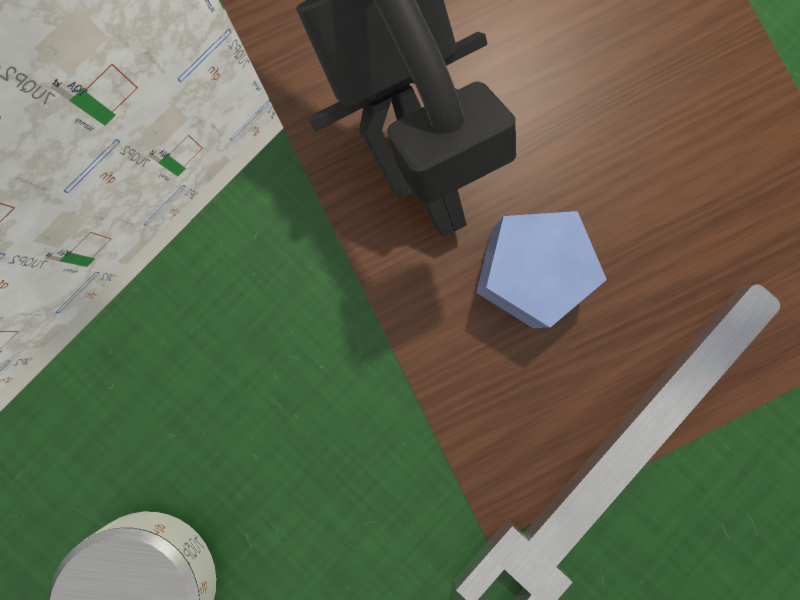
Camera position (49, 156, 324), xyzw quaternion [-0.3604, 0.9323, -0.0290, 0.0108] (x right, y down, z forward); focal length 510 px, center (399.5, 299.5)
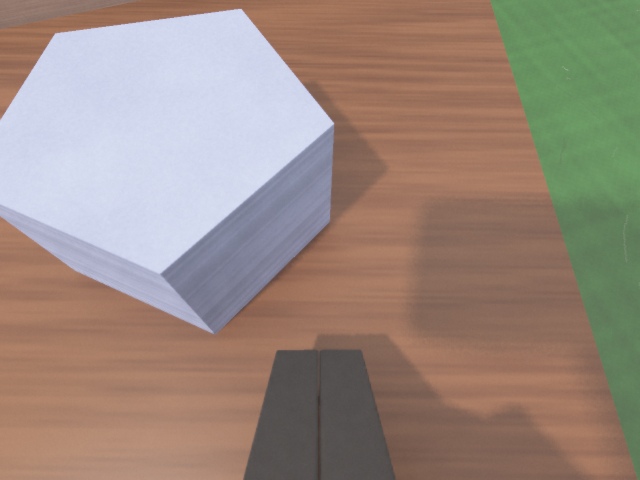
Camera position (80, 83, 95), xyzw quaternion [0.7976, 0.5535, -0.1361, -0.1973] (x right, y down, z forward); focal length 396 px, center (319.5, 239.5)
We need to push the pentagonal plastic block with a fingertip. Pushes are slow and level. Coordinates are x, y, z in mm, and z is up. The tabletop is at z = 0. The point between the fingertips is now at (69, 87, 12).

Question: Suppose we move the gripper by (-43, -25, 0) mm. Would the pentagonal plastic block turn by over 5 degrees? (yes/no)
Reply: yes

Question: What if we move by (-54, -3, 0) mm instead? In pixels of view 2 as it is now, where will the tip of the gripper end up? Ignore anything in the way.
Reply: (233, 179)
